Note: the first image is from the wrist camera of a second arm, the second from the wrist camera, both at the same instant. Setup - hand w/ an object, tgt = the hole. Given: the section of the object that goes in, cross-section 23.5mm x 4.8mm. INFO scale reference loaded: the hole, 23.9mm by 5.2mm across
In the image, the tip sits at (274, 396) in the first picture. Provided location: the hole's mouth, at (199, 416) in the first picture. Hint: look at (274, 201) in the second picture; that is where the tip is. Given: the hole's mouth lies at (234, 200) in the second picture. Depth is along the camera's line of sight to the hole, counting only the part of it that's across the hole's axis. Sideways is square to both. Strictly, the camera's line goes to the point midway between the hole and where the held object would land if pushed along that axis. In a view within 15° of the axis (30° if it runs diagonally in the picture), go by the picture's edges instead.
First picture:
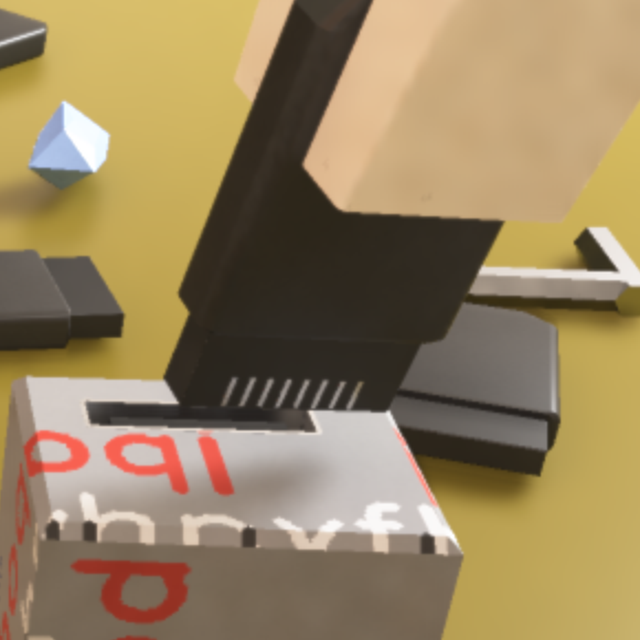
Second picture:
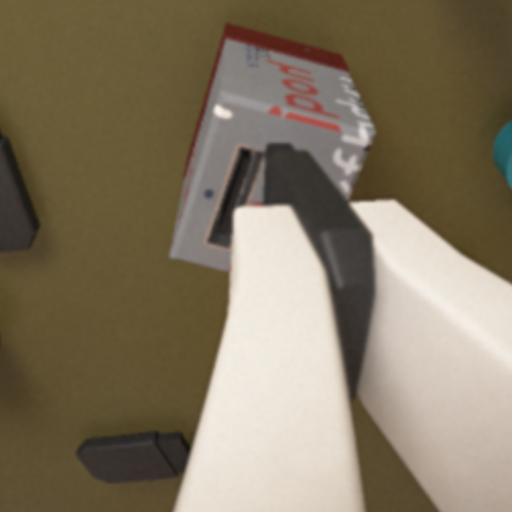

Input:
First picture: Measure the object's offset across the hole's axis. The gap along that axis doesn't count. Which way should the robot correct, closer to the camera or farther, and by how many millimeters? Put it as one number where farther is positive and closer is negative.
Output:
+4.8 mm
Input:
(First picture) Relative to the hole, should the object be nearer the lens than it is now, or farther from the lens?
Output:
Farther
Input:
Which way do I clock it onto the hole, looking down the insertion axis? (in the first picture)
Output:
Clockwise
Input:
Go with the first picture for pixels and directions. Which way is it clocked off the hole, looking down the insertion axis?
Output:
Counterclockwise
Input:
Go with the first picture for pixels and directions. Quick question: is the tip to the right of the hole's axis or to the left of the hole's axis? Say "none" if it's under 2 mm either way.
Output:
Right
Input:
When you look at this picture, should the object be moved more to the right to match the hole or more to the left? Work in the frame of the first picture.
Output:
left
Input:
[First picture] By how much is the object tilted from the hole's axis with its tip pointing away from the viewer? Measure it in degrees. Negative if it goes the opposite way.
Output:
4
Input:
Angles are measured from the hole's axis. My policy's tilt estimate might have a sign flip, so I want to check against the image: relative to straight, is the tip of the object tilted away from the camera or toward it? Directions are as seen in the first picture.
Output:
The tip is tilted away from the camera.
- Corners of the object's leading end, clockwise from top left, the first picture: (161, 379), (366, 386), (386, 414), (178, 407)
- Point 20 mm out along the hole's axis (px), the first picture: (227, 249)
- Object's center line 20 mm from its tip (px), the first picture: (349, 233)
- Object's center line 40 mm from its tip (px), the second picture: (330, 313)
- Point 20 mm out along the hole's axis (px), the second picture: (231, 257)
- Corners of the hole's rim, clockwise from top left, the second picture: (239, 146), (264, 152), (229, 248), (206, 242)
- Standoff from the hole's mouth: 6.4 mm
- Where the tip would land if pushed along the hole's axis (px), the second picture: (273, 184)
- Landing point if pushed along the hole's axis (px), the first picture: (264, 449)
